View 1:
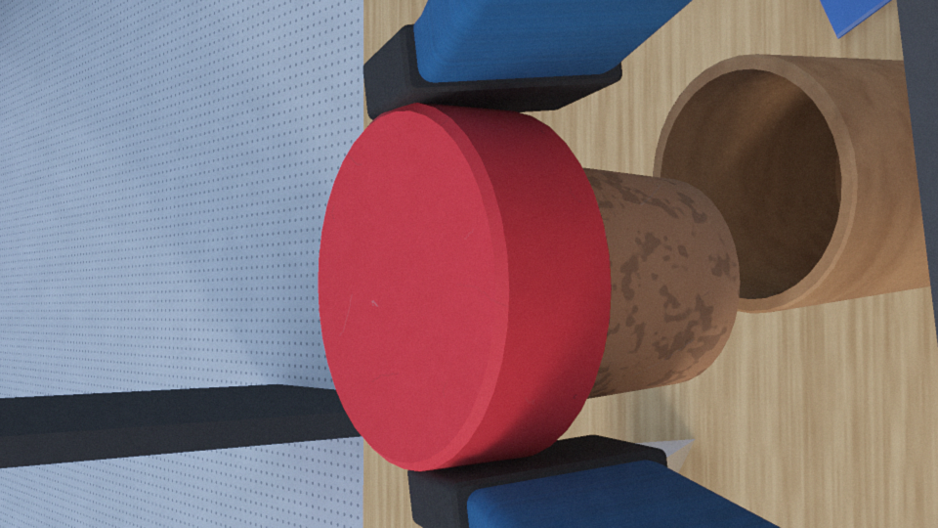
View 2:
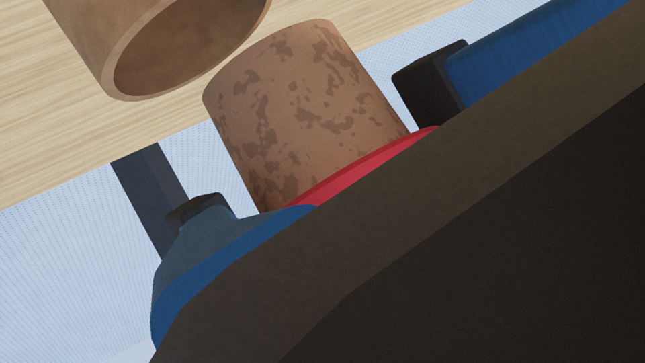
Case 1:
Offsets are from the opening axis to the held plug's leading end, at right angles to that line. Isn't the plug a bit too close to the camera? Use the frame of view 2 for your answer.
No

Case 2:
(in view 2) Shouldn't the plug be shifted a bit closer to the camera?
Yes

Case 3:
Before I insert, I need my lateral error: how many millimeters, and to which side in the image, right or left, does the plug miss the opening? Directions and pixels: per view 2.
8.2 mm, right

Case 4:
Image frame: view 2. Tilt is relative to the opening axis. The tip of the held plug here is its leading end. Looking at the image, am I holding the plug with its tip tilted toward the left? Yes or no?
No

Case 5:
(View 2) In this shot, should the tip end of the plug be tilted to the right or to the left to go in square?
It should be tilted to the left.
